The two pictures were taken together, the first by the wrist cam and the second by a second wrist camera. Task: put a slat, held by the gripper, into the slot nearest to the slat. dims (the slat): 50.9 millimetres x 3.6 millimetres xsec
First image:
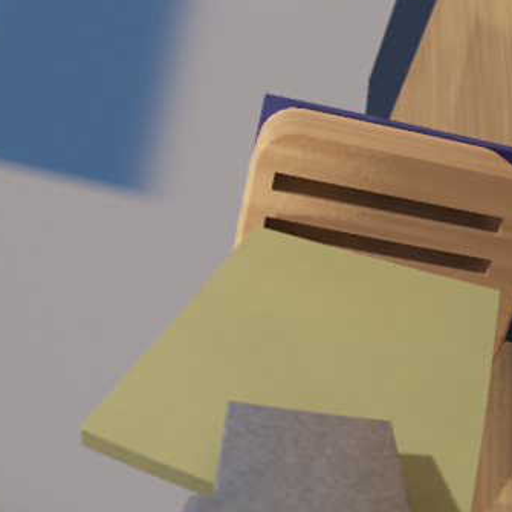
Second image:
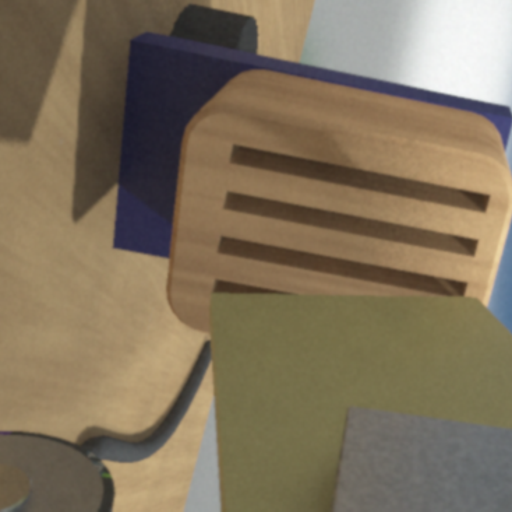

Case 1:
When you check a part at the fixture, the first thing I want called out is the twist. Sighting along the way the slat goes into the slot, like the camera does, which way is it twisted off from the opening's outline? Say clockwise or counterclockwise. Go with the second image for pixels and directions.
counterclockwise

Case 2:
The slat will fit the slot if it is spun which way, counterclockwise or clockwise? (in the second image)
clockwise

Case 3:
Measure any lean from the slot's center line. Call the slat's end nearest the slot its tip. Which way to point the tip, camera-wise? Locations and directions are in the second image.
Toward the camera.

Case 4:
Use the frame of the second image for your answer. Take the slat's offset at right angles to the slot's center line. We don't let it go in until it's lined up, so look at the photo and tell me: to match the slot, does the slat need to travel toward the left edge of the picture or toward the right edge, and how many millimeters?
Toward the left edge, 2.8 mm

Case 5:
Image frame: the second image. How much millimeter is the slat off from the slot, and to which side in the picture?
2.8 mm to the right

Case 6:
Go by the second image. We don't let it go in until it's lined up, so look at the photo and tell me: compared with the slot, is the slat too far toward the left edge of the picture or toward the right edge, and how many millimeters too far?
Toward the right edge, 2.8 mm

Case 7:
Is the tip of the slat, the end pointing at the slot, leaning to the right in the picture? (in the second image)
No

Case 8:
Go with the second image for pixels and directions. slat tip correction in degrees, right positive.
16
